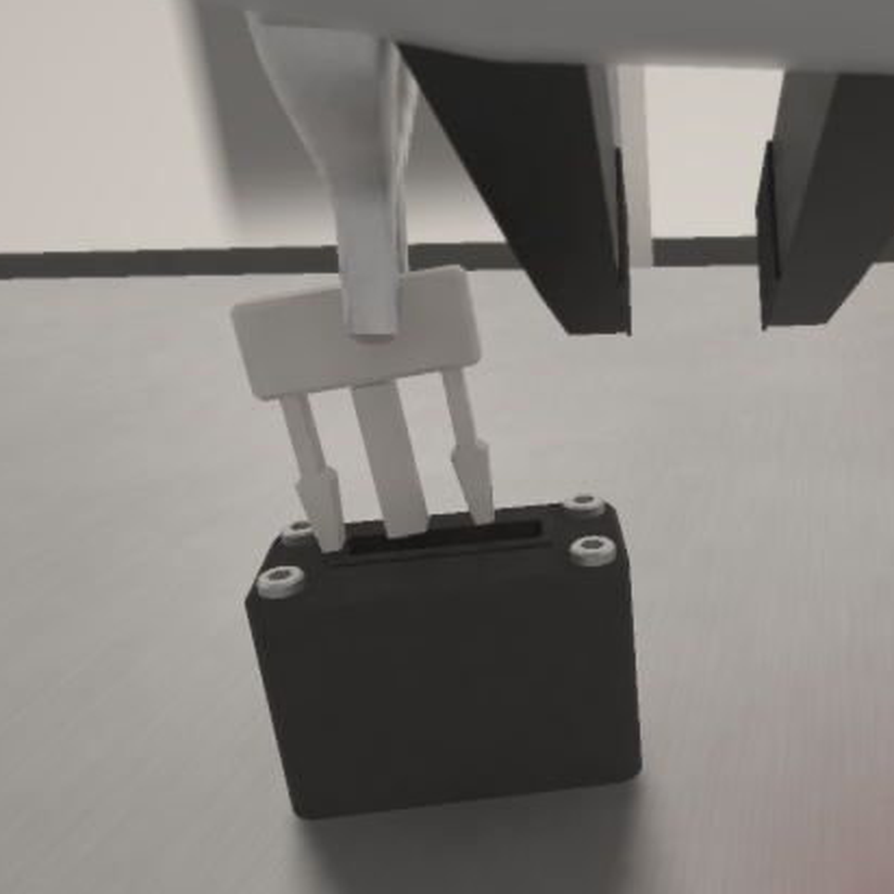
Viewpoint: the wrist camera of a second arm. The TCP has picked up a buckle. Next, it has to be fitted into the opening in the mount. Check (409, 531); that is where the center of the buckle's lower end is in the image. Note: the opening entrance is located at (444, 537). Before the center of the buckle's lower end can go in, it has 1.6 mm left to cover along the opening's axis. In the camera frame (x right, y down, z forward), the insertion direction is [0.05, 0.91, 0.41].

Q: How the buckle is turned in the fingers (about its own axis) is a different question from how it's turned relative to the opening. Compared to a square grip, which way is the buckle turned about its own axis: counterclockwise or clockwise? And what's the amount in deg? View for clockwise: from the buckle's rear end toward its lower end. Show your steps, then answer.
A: Across its lower end, its midline runs from (324, 546) to (493, 515)
Square in the fingers, that would run from (325, 546) to (493, 516)
So it's rolled about 1° counterclockwise
=> counterclockwise, 1°
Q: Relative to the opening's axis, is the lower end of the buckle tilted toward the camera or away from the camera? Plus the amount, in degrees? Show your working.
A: If it were straight, the buckle would be seen about 67° from end-on
It's seen about 72° from end-on
Its rear end leans 72 - 67 = 5° away from the camera, so its lower end points toward the camera
=> toward, 5°
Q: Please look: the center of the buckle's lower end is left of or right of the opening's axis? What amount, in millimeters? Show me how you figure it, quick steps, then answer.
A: Lower end at (409, 531), opening at (444, 537)
Gap along the axis ≈ 1.6 mm
Pushed straight in, it lands at (411, 540)
Its miss has a component of 33.8 px left
Scale that way ≈ 6.36 px/mm
Offset = 33.8 / 6.36 = 5.3 mm
=> left, 5.3 mm
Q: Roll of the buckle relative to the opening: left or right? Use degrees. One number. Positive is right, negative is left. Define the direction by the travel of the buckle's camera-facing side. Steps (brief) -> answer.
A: Across its lower end, its midline runs from (324, 546) to (493, 515)
Matched to the opening, that would run from (324, 546) to (493, 515)
So it's rolled about 0°
=> 0
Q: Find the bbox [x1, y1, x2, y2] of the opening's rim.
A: [342, 519, 543, 556]
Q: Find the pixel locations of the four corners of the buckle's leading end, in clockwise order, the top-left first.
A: (327, 539), (493, 509), (493, 522), (321, 553)
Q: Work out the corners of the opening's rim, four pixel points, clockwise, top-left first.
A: (348, 537), (541, 519), (543, 537), (342, 556)
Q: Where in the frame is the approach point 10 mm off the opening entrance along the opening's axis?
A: (436, 479)
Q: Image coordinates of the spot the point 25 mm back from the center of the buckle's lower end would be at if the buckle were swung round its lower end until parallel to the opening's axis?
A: (386, 379)
